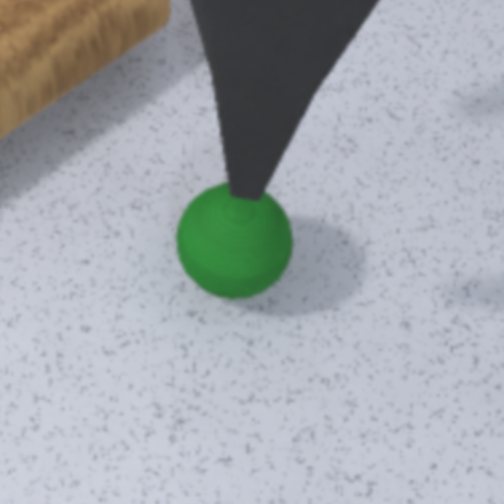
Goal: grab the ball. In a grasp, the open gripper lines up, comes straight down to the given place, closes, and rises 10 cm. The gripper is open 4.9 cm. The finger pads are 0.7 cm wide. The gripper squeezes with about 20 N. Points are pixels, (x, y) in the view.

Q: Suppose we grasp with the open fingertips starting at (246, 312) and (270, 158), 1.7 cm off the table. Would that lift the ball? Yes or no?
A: Yes
